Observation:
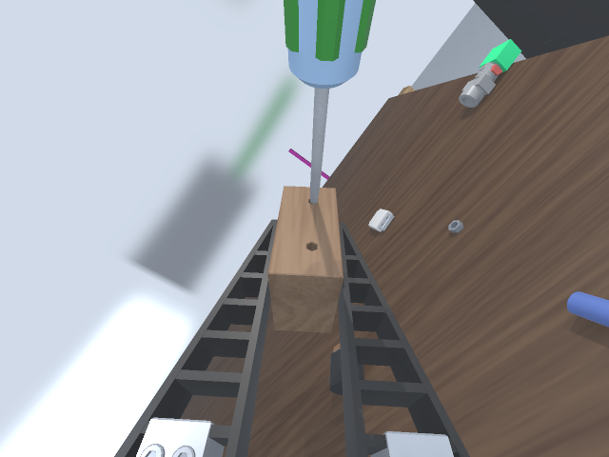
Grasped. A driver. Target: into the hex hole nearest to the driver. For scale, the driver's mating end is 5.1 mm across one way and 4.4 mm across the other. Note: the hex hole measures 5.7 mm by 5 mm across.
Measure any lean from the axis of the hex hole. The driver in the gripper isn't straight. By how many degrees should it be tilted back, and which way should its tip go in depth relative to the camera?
18°, tip toward the camera
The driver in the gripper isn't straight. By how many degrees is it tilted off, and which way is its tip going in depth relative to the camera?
18°, tip away from the camera
